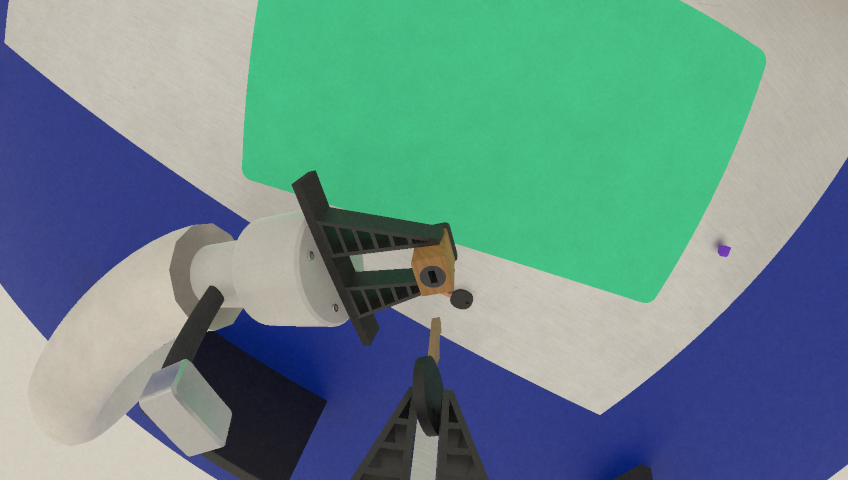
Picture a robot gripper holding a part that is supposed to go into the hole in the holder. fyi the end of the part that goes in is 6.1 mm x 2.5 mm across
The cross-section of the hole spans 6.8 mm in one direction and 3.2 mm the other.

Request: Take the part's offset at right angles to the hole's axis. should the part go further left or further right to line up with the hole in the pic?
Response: further left

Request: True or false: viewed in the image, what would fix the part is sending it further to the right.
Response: False

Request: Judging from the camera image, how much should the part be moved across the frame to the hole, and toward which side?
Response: 3.5 mm toward the left

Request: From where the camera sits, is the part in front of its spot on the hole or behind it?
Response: behind

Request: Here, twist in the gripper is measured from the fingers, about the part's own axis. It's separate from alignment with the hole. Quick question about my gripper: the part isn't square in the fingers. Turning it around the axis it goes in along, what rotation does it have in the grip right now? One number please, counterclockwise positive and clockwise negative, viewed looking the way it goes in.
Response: 18.9°

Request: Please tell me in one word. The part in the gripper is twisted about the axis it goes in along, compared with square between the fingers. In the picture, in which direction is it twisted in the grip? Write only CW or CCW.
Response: CCW
